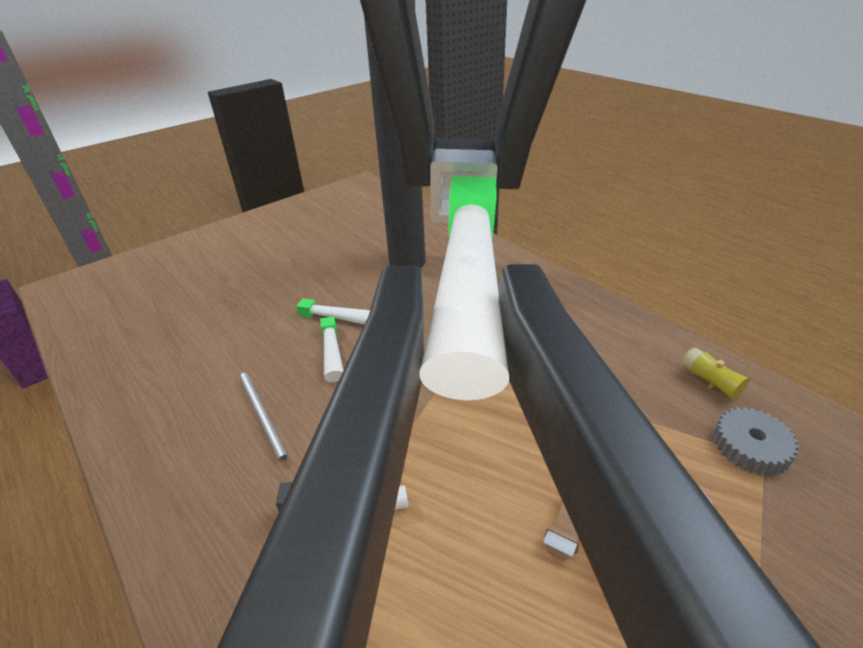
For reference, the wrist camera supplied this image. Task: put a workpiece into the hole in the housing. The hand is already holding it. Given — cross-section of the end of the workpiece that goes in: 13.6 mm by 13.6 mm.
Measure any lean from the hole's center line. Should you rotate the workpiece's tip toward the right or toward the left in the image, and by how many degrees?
Toward the left, 2°
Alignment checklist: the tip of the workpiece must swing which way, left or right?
left
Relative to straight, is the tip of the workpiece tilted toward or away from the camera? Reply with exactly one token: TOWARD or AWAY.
TOWARD
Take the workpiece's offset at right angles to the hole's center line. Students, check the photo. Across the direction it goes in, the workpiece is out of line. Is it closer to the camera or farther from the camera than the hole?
Closer
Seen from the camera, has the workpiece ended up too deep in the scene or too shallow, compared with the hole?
Too shallow
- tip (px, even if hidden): [472, 196]
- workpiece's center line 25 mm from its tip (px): [470, 235]
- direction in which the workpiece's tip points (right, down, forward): [0.07, -0.63, 0.77]
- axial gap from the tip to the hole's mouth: 0.6 cm
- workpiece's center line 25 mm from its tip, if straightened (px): [473, 232]
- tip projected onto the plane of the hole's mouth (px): [472, 188]
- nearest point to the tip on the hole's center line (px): [462, 201]
